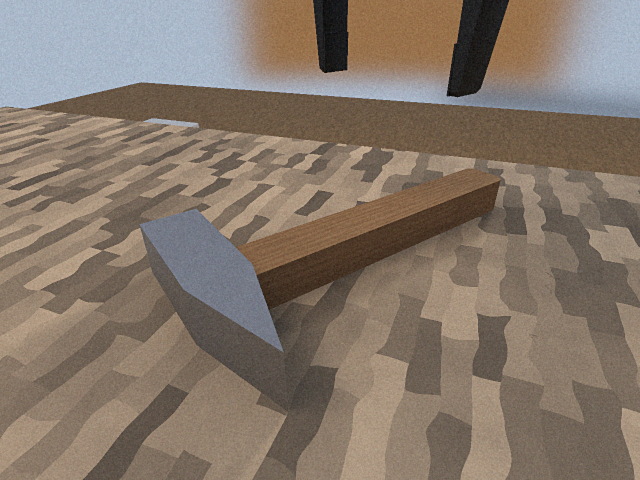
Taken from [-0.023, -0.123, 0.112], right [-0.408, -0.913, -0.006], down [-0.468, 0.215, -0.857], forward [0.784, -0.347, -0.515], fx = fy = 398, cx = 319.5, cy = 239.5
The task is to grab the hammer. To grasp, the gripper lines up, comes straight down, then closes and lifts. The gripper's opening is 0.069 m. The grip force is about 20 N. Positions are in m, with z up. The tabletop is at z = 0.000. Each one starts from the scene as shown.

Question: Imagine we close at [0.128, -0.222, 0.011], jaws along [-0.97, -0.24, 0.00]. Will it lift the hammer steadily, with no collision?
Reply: No

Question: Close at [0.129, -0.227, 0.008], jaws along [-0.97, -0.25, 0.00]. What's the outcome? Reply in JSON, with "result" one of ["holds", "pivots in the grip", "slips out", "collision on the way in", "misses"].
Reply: {"result": "pivots in the grip"}
